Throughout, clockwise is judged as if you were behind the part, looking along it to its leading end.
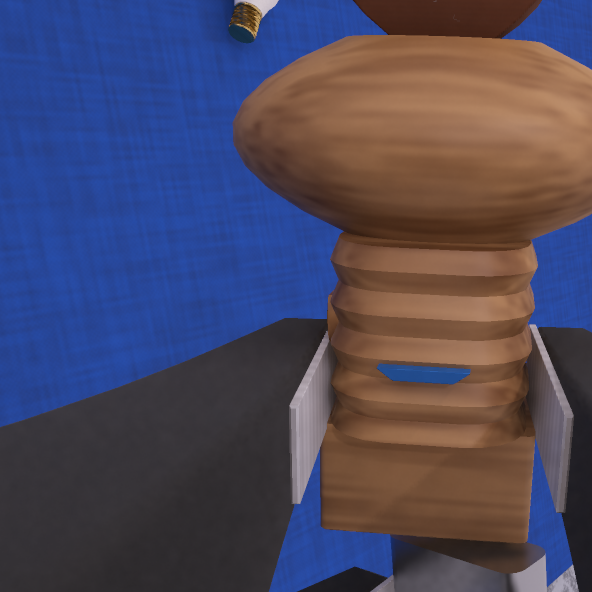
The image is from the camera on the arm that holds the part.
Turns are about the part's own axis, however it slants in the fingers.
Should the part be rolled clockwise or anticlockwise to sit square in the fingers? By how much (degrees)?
5° anticlockwise
